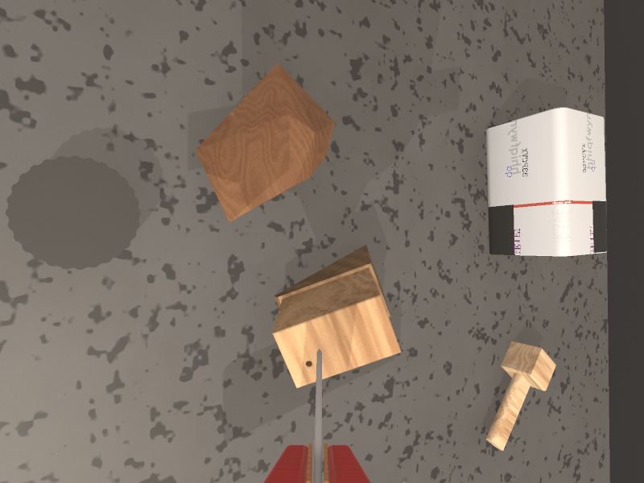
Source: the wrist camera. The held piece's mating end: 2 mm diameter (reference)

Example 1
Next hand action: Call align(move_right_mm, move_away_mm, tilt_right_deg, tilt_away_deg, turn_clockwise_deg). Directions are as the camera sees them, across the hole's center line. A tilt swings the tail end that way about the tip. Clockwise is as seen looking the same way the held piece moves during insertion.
align(-4.0, 7.6, 0, 0, 0)
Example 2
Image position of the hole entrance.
(308, 364)
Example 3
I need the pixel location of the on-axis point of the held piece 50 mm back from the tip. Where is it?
(318, 437)
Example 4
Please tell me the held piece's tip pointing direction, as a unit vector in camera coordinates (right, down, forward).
[0.00, -0.21, 0.98]
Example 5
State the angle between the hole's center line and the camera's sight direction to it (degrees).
30°
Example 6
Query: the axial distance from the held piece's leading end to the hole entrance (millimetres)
1 mm
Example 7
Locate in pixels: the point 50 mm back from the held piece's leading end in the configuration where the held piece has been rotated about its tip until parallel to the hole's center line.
(318, 437)
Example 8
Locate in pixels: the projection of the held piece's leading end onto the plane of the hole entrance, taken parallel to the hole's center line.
(319, 347)
